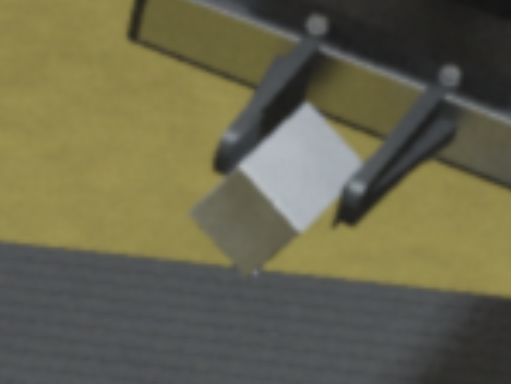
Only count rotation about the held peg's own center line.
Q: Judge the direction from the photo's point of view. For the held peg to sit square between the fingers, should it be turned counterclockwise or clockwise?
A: counterclockwise
